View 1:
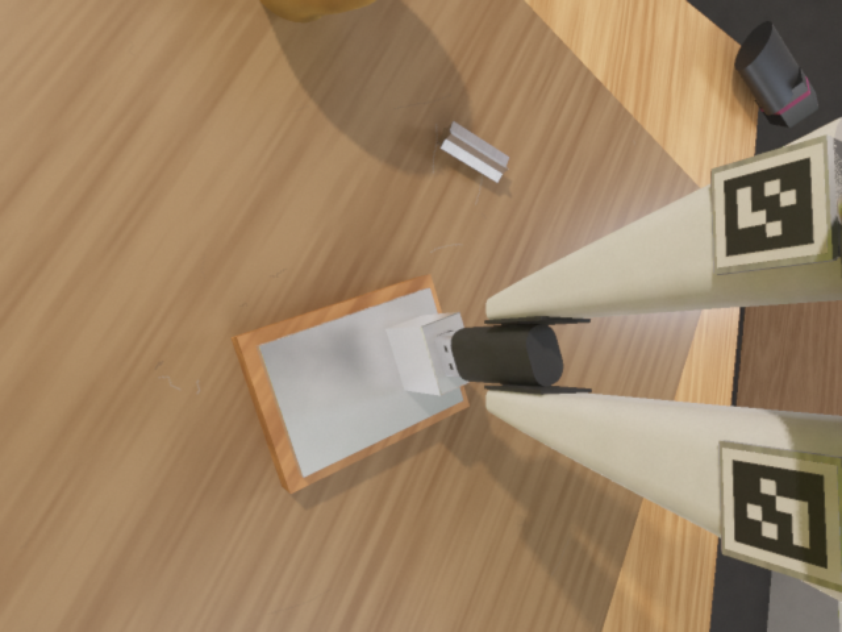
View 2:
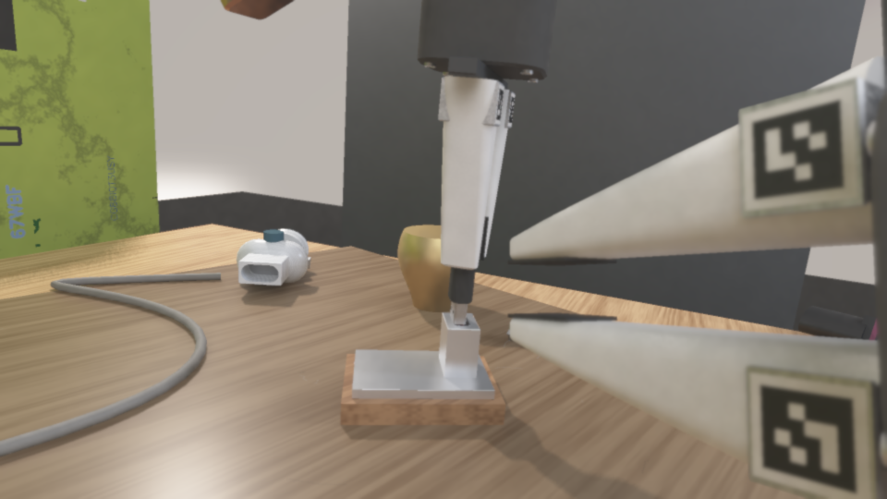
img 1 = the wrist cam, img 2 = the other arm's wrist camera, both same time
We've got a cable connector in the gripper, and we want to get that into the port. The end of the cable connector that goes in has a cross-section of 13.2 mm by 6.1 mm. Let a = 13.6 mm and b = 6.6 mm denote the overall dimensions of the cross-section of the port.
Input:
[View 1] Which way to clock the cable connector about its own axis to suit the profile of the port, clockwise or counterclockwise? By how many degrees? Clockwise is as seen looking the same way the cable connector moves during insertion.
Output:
0.0°
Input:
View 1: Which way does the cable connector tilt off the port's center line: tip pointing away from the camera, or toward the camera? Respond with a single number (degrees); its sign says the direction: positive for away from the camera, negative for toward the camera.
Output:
-1.3
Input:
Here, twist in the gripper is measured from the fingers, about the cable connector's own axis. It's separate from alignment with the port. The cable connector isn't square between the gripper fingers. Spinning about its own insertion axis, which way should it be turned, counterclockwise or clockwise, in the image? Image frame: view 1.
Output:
clockwise
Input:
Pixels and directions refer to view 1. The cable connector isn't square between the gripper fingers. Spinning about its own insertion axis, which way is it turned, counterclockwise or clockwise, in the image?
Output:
counterclockwise
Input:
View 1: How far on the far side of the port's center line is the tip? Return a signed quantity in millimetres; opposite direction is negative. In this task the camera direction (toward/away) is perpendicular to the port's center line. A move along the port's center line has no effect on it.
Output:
-1.4
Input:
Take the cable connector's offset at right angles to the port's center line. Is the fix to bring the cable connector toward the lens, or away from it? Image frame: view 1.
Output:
Away from the lens, 1.4 mm.
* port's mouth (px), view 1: (450, 353)
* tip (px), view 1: (447, 354)
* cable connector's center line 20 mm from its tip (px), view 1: (486, 354)
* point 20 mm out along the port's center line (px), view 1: (489, 353)
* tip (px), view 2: (457, 320)
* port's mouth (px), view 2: (460, 320)
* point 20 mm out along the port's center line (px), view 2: (463, 280)
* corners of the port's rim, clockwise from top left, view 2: (452, 315), (465, 315), (469, 325), (455, 325)
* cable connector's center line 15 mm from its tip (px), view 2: (460, 290)
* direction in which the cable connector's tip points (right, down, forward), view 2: [-0.09, 0.97, 0.22]
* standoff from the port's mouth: 0.2 mm
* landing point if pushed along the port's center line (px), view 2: (457, 320)
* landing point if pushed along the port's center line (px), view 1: (446, 354)
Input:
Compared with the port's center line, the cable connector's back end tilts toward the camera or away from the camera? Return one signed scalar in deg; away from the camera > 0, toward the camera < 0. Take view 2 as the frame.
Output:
0.2
